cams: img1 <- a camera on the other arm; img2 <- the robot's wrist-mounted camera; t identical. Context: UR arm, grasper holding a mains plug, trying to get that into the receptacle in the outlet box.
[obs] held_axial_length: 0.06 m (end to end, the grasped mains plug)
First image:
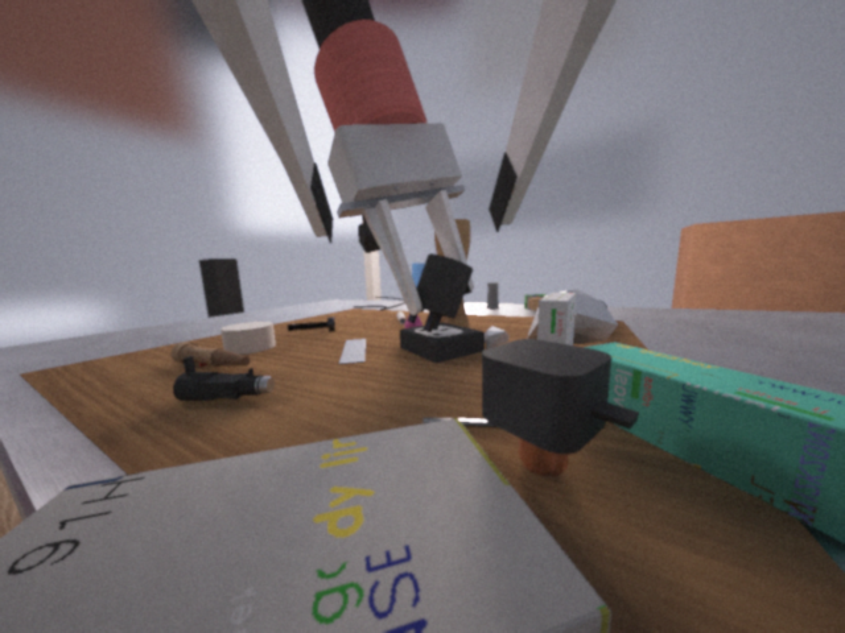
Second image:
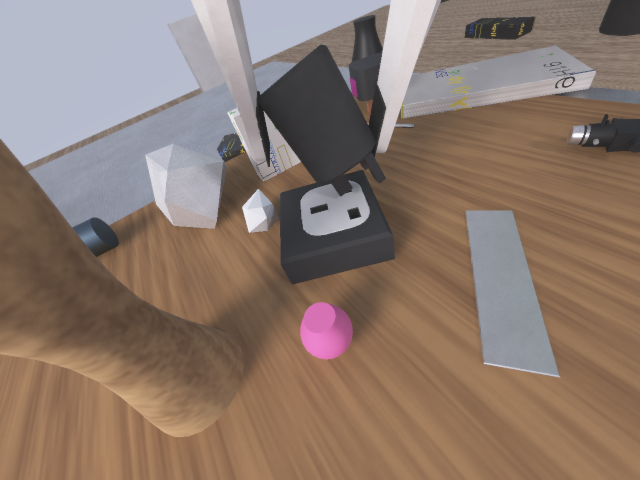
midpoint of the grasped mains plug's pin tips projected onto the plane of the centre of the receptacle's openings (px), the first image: [426, 334]
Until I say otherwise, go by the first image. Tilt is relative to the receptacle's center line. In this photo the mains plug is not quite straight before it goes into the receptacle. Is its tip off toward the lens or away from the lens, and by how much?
Toward the lens, 3°
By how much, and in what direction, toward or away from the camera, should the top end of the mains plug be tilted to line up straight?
3° toward the camera
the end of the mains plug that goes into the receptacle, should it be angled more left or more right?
right
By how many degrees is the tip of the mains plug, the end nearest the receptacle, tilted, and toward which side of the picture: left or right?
21° to the left
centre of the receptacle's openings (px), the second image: [332, 205]
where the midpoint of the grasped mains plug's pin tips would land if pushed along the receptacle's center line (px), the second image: [359, 191]
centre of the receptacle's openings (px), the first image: [438, 330]
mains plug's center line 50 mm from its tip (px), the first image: [446, 272]
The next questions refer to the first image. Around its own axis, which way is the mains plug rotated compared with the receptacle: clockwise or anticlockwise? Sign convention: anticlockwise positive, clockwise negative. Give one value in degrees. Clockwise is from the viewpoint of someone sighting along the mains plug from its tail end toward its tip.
7
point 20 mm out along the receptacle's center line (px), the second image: [323, 173]
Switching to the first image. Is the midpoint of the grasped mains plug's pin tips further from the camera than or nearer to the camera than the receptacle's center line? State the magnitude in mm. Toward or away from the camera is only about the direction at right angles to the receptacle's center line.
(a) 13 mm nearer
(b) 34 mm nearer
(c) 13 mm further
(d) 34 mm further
a
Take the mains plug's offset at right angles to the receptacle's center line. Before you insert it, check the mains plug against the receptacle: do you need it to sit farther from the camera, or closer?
Farther
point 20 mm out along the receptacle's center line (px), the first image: [437, 308]
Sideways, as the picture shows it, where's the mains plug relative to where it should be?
Too far left
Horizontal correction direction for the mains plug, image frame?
right
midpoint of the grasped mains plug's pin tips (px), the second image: [358, 183]
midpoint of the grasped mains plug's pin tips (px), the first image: [426, 328]
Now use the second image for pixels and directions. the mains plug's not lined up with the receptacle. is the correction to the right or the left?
to the left
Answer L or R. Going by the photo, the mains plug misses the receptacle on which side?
R
